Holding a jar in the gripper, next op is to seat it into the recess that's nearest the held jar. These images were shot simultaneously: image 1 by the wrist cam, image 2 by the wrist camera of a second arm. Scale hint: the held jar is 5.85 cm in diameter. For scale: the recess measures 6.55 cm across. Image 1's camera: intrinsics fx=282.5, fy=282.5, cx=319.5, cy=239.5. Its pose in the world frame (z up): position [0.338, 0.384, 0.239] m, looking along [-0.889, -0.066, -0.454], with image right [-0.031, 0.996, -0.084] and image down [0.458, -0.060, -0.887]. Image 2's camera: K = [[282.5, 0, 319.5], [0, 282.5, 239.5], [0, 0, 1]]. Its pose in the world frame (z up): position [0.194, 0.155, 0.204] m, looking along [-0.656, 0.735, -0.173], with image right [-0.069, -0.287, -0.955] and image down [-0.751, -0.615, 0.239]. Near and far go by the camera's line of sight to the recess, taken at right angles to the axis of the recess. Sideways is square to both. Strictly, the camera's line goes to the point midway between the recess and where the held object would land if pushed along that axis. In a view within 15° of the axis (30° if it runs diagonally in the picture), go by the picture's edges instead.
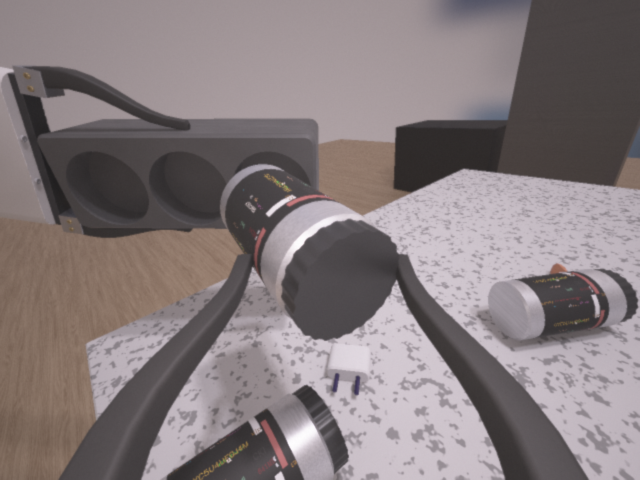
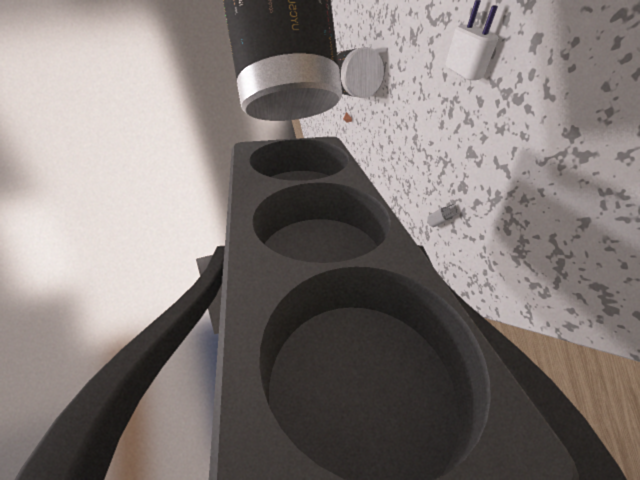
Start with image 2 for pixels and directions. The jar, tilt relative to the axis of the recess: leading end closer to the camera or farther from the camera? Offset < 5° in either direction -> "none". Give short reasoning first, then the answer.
If it were straight, the jar would be seen about 75° from end-on
It's seen about 107° from end-on
Its rear end leans 107 - 75 = 32° farther from the camera, so its leading end points closer to the camera
Answer: closer
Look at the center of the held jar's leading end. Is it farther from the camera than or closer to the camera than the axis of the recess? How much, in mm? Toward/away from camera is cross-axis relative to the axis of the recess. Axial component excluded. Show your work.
Image 2: leading end at (292, 106), recess at (299, 157)
Image 1: leading end at (261, 204), recess at (272, 191)
Let g be the gap along the axis, d the offset away from image 2's camera, and s the offset to the right in image 2
s ≈ -2.8 mm
In image 2 it looks 28.2 mm out along the axis: 0.92 g + 0.4 d = 28.2
In image 1 it looks -3.5 mm across the axis (right is positive): 0.94 d + 0.33 s = -3.5
Solving: g = 31.8 mm, d = -2.7 mm
Answer: closer, 2.7 mm
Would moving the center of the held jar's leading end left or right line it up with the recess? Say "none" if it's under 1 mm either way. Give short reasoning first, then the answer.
Leading end at (292, 106), recess at (299, 157)
Gap along the axis ≈ 31.9 mm
Pushed straight in, it lands at (295, 159)
Its miss has a component of 4.3 px left
Scale that way ≈ 1.52 px/mm
Offset = 4.3 / 1.52 = 2.8 mm
Answer: right
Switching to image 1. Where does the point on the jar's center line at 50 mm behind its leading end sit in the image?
(290, 232)
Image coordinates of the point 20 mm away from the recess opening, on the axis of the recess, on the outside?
(267, 201)
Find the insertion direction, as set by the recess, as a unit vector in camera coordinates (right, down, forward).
[0.02, -0.53, 0.85]
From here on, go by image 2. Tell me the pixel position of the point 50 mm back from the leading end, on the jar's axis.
(279, 12)
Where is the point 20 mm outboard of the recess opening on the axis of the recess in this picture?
(298, 126)
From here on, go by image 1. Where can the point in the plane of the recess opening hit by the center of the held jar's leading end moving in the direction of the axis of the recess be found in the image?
(268, 187)
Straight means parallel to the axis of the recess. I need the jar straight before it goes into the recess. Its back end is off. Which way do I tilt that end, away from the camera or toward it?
Away from the camera.
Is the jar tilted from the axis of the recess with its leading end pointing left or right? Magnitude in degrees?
left, 27°
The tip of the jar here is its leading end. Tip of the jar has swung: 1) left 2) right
1
